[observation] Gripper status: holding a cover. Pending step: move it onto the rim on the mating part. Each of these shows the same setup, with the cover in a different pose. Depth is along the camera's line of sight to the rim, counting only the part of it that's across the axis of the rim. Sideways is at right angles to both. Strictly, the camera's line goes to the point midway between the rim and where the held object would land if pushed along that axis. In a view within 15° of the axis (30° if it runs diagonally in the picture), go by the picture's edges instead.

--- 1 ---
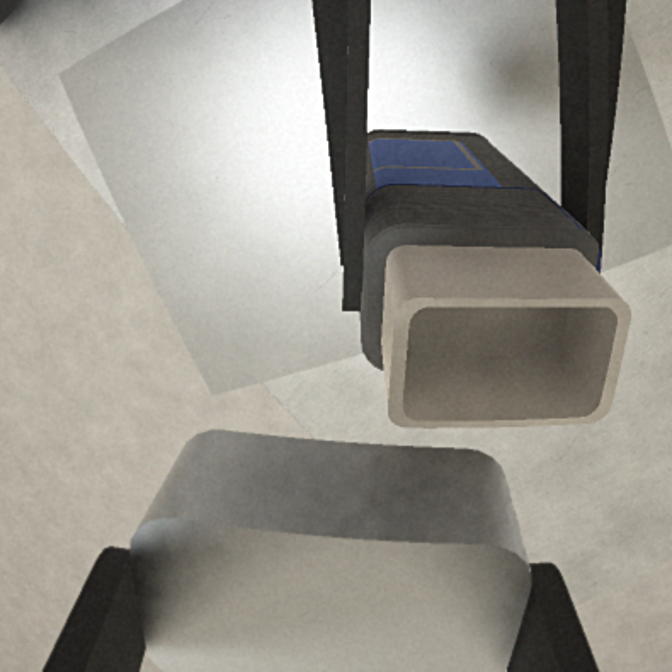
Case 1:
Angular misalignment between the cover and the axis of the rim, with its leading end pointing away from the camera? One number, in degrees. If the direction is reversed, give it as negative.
+6
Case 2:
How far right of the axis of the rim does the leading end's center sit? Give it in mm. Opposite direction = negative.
-25.3
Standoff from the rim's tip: 17.0 mm

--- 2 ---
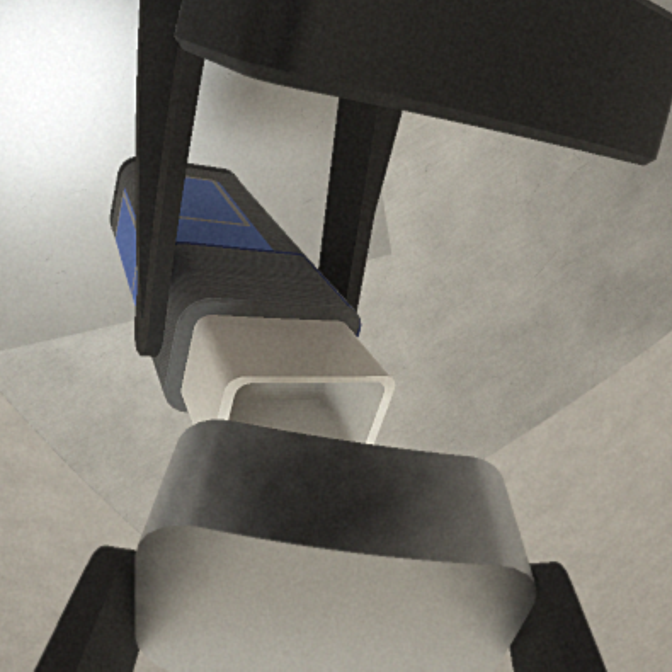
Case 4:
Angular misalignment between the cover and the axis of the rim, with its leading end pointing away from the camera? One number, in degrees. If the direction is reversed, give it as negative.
+16
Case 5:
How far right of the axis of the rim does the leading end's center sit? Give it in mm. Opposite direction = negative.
-4.2
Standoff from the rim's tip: 34.7 mm

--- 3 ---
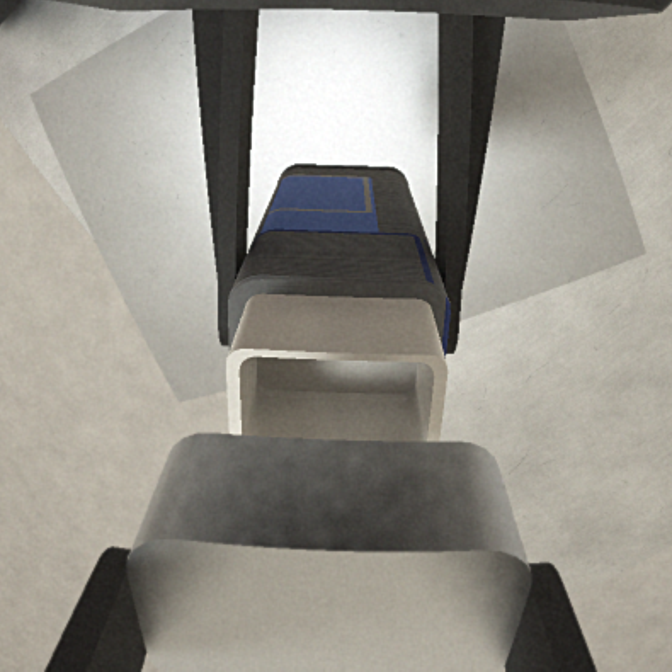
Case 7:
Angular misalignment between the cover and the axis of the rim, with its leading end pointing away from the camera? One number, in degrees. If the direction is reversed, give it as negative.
0
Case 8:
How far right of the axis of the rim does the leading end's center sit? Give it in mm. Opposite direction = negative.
0.0
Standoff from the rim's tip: 25.0 mm

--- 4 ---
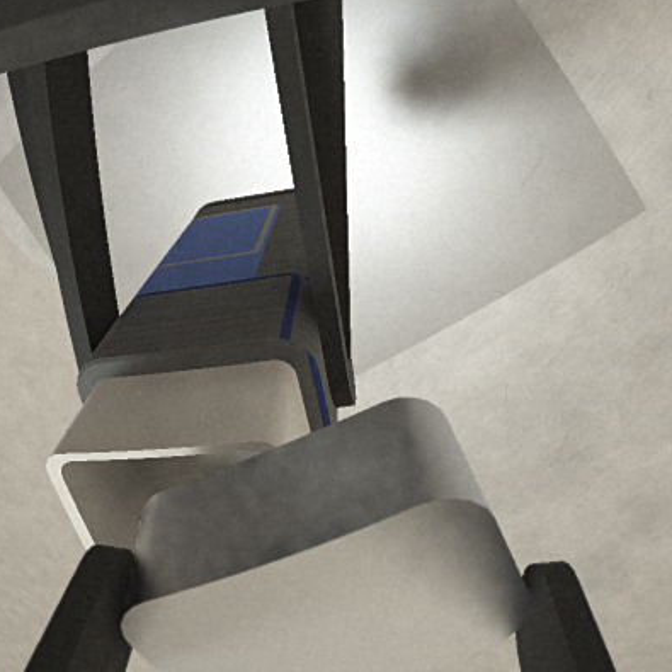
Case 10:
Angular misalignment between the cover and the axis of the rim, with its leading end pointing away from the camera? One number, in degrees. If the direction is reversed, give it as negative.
+2
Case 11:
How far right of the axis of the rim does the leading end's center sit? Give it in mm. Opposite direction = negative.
+17.8
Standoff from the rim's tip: 4.7 mm

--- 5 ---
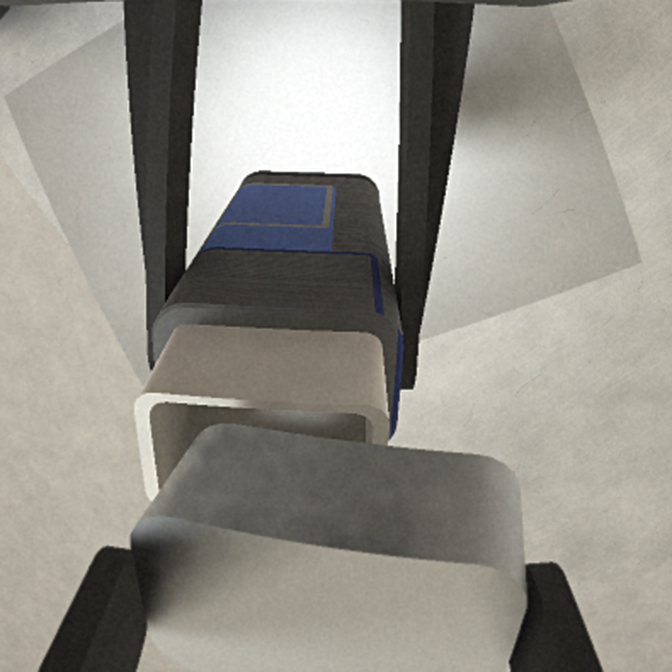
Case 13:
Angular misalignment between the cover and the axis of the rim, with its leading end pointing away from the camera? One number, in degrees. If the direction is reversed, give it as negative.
+1
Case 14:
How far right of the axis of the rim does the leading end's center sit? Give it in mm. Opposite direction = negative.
+11.7
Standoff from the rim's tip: 9.8 mm
